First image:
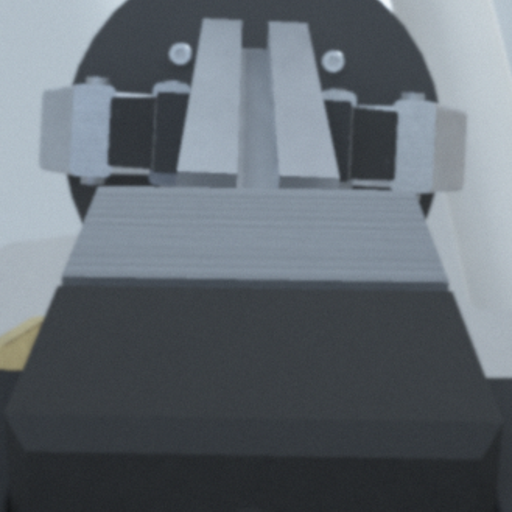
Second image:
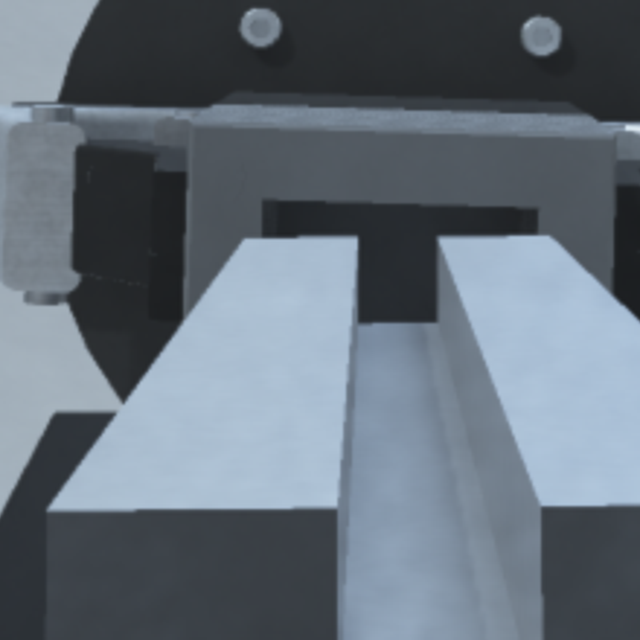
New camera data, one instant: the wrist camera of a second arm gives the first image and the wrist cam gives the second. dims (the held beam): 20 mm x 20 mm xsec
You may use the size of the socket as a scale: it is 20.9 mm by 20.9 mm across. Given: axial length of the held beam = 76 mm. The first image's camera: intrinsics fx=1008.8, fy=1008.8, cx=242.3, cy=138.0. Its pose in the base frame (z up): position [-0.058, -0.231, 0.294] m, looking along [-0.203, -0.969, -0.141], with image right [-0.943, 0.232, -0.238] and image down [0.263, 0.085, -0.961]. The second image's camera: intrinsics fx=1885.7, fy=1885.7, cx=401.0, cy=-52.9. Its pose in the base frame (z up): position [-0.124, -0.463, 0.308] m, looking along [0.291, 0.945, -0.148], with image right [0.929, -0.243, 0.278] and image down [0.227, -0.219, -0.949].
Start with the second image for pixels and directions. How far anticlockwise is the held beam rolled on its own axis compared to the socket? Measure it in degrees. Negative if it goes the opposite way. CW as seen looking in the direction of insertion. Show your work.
Across its leading end, its midline runs from [245, 392] to [551, 390]
Matched to the socket, that would run from [245, 387] to [551, 395]
So it's rolled about 2° anticlockwise
Answer: +2

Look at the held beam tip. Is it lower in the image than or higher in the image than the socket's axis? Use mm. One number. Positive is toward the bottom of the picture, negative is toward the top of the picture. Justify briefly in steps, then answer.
Leading end at [398, 391], socket at [396, 342]
Gap along the axis ≈ 19.5 mm
Pushed straight in, it lands at [397, 336]
Its miss has a component of 5.7 px toward the top of the picture
Scale that way ≈ 13.3 px/mm
Offset = 5.7 / 13.3 = 0.4 mm
Answer: -0.4

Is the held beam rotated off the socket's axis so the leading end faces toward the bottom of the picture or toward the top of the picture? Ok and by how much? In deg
down, 2°

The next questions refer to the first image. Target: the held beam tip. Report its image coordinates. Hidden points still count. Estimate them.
[254, 247]

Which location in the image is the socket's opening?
[254, 326]

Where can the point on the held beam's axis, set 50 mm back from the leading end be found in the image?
[253, 114]

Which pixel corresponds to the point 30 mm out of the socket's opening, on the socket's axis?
[255, 217]

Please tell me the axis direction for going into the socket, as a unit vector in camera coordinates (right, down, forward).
[-0.02, 0.32, -0.95]

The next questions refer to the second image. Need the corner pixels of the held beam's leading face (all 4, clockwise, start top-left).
[244, 238], [550, 236], [553, 546], [245, 549]

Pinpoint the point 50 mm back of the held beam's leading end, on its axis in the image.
[417, 614]

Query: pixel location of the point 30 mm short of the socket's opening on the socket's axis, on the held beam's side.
[397, 436]

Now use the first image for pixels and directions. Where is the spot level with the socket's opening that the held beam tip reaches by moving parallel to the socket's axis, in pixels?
[253, 322]

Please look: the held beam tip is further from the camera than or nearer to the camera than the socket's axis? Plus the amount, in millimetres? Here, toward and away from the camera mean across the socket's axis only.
nearer, 0.4 mm
